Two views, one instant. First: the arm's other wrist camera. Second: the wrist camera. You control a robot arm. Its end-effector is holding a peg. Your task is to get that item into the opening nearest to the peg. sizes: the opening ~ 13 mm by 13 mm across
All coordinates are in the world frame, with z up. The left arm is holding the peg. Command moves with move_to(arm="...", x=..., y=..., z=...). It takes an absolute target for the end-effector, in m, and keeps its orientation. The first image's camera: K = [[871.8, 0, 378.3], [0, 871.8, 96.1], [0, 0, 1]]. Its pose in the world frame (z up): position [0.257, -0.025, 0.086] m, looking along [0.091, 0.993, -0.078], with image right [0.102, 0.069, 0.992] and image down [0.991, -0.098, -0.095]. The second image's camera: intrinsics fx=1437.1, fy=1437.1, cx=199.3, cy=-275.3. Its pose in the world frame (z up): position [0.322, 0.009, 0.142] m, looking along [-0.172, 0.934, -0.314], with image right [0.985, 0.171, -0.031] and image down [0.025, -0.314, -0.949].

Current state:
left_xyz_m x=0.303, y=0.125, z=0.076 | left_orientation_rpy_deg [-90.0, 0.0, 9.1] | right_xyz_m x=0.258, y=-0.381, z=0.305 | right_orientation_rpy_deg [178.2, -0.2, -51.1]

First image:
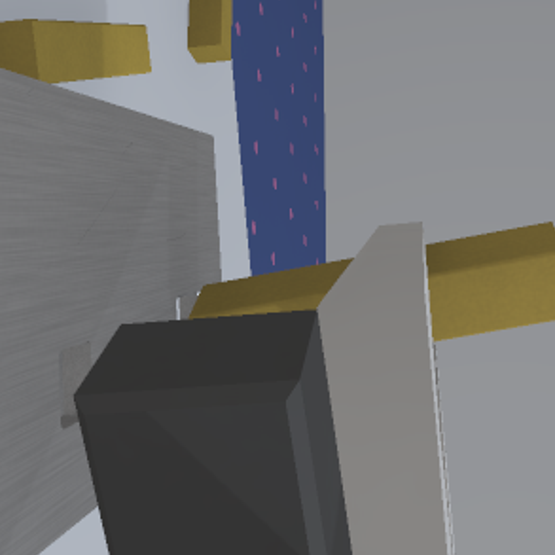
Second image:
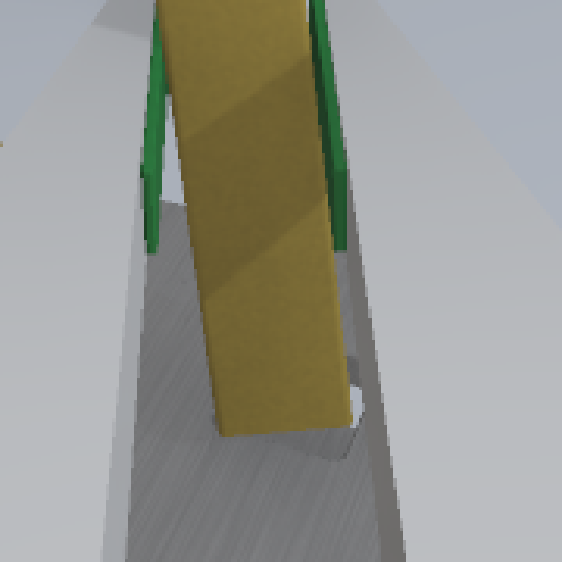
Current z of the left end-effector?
0.076
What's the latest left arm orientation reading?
[-90.0, 0.0, 9.1]
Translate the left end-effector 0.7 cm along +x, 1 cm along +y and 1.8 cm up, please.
move_to(arm="left", x=0.310, y=0.135, z=0.094)
